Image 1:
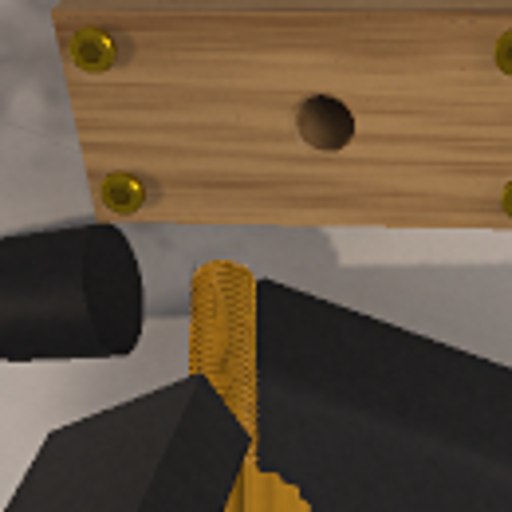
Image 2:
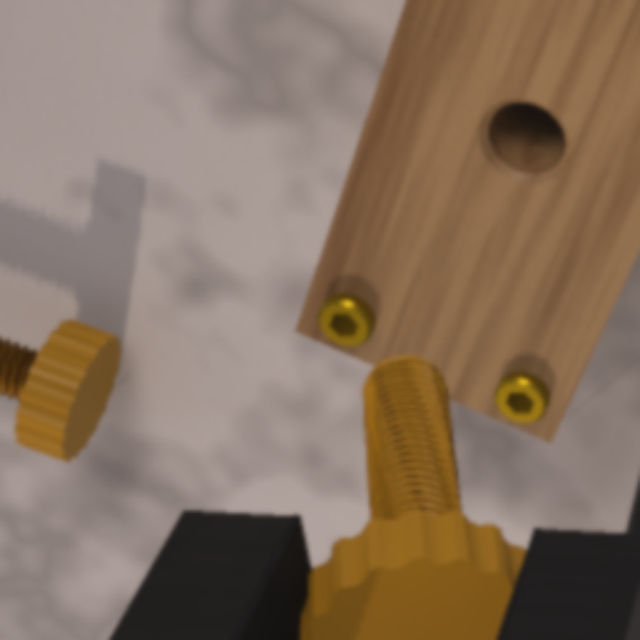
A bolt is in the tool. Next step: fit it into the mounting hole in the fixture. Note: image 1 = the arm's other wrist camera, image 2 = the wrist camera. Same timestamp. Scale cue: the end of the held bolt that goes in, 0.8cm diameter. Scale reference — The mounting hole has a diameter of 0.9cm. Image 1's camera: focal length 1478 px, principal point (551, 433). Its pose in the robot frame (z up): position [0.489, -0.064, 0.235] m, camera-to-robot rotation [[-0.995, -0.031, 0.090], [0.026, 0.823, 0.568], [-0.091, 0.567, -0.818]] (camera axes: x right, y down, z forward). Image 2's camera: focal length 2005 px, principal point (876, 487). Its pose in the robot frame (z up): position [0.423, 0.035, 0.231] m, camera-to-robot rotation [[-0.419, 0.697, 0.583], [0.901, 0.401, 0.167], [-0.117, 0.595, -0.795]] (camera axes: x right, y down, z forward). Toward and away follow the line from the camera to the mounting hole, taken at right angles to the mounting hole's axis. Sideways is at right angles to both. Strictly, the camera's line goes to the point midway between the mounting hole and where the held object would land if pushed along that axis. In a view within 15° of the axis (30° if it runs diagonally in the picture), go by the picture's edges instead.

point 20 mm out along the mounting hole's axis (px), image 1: (292, 184)
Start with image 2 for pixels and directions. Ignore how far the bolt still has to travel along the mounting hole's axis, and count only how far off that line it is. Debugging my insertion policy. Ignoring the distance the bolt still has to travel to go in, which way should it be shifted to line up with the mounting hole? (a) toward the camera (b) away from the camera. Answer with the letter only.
a
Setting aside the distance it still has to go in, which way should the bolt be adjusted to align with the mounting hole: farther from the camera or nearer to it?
Nearer
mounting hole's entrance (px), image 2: (525, 141)
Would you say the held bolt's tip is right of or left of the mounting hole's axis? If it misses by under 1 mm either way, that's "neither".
right
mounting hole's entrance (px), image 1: (324, 126)
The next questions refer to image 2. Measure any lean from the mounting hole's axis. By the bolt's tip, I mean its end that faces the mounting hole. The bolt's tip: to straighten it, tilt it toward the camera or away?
Toward, by 14°.
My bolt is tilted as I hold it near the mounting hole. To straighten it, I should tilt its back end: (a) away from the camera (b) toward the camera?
a
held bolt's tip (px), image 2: (405, 390)
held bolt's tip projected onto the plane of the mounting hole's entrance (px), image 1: (307, 133)
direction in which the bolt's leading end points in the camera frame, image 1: [-0.13, -0.77, 0.62]
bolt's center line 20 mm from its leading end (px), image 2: (415, 502)
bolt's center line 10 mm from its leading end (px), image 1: (223, 340)
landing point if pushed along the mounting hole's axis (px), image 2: (527, 165)
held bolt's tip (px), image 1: (223, 281)
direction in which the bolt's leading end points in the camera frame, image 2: [-0.24, -0.53, 0.82]
